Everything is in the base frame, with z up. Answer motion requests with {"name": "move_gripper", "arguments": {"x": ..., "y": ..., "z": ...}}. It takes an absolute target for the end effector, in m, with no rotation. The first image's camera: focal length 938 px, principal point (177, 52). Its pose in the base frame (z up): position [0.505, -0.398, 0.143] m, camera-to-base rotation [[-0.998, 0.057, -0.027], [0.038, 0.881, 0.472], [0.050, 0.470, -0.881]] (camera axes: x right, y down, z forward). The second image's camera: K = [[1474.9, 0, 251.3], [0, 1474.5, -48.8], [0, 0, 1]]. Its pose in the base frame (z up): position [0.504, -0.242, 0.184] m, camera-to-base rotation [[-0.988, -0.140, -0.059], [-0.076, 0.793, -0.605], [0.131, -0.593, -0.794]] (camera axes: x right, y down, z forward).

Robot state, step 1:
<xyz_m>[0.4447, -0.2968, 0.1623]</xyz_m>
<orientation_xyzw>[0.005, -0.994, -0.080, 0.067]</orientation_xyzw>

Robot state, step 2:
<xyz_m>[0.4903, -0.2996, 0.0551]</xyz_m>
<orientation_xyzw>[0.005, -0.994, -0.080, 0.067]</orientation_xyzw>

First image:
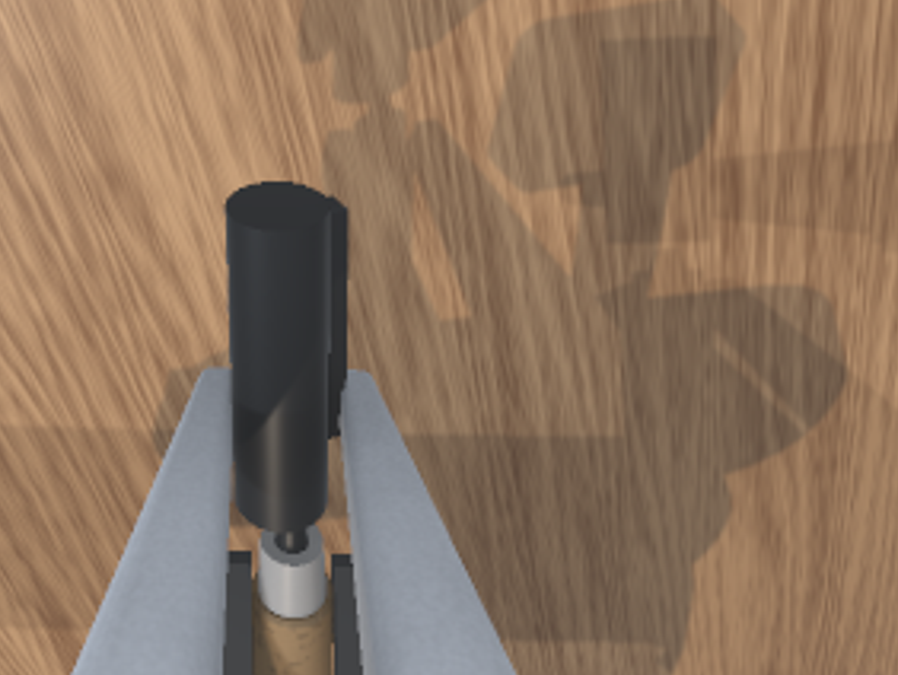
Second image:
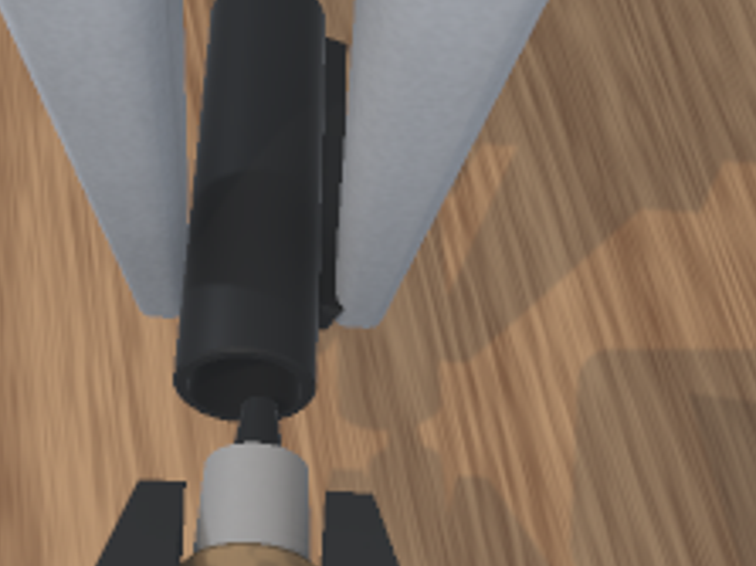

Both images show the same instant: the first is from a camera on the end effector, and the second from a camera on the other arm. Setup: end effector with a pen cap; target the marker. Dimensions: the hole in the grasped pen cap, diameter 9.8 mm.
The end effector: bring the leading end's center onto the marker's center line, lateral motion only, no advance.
{"name": "move_gripper", "arguments": {"x": 0.4889, "y": -0.2996, "z": 0.0553}}
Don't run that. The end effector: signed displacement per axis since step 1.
[0.0456, -0.0028, -0.1072]
